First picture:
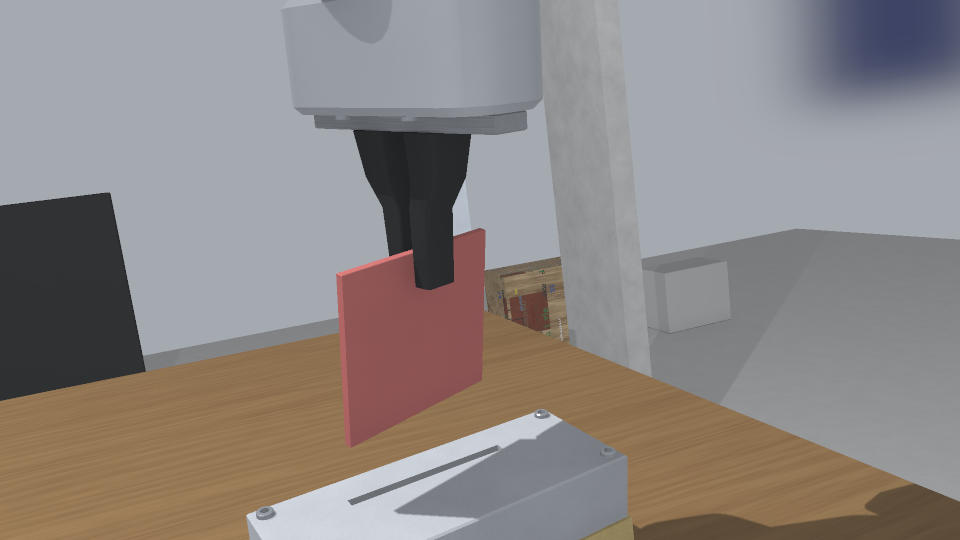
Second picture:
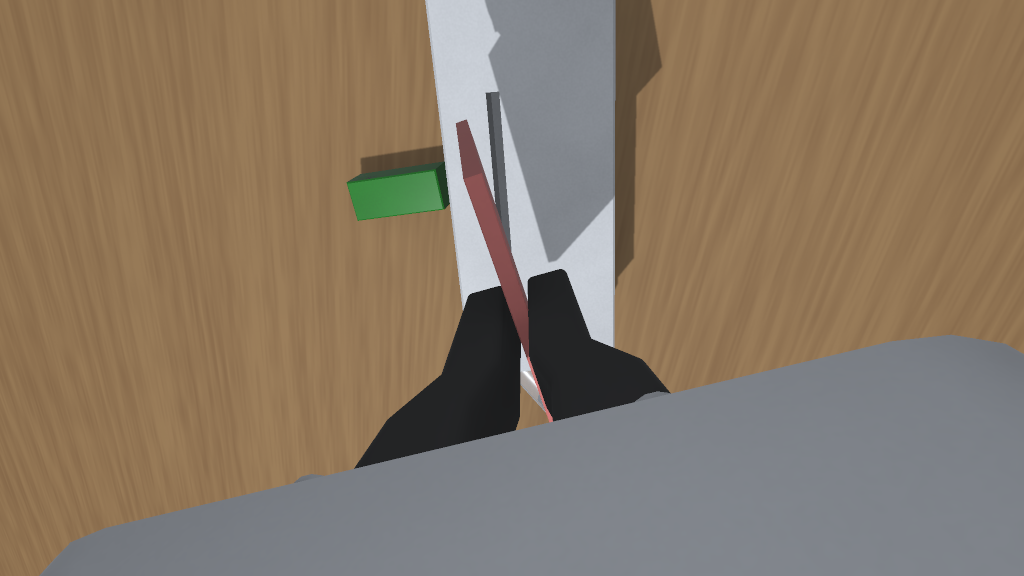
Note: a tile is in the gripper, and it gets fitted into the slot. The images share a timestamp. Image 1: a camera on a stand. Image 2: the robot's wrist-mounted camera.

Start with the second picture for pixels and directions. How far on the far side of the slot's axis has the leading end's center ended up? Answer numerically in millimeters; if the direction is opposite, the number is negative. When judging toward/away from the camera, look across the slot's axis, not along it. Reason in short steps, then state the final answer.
The second picture: leading end at (500, 235), slot at (501, 200)
The first picture: leading end at (418, 410), slot at (429, 473)
Let g be the gap along the axis, d the offset away from the second picture's camera, and s the offset to the right in the second picture
s ≈ 1.1 mm
In the second picture it looks 10.1 mm out along the axis: 0.27 g + 0.96 d - 0.01 s = 10.1
In the first picture it looks 23.6 mm out along the axis: 0.86 g - 0.14 d - 0.48 s = 23.6
Solving: g = 28.5 mm, d = 2.5 mm
Answer: 2.5

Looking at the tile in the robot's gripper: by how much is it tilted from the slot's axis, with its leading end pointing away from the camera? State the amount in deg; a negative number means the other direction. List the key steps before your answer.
Leading end at (500, 235)
50 mm back along its center line: (522, 312)
If it were straight, that would be at (490, 314)
The difference has a component of 5.2 px nearer to the camera
At about 4.32 px/mm, that's 5.2 / 4.32 = 1.2 mm
Its tail end leans asin(1.2 / 50) = 1° that way, so its leading end points further from the camera
Answer: 1

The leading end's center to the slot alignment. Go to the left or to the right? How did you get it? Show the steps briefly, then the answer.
Leading end at (500, 235), slot at (501, 200)
Gap along the axis ≈ 28.3 mm
Pushed straight in, it lands at (503, 208)
Its miss has a component of 3.2 px to the right
Scale that way ≈ 3.01 px/mm
Offset = 3.2 / 3.01 = 1.1 mm
Answer: left

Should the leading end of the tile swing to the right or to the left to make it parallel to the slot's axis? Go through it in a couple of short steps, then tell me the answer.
Leading end at (500, 235)
50 mm back along its center line: (522, 312)
If it were straight, that would be at (490, 314)
The difference has a component of 30.7 px to the right
At about 4.83 px/mm, that's 30.7 / 4.83 = 6.4 mm
Its tail end leans asin(6.4 / 50) = 7° that way, so its leading end points to the left
Answer: right

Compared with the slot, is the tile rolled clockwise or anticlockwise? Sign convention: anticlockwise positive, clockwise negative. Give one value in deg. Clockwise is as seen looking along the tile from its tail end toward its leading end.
13

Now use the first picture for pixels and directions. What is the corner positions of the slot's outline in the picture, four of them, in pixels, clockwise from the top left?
(347, 500), (497, 444), (503, 448), (351, 505)

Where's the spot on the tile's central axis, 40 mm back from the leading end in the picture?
(417, 315)

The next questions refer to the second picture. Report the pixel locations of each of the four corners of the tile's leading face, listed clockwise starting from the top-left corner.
(455, 123), (466, 119), (537, 330), (528, 333)

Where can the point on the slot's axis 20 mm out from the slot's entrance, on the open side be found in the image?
(498, 218)

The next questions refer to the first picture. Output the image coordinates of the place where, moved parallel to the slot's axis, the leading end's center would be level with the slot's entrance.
(424, 476)

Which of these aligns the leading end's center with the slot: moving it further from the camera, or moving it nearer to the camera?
further
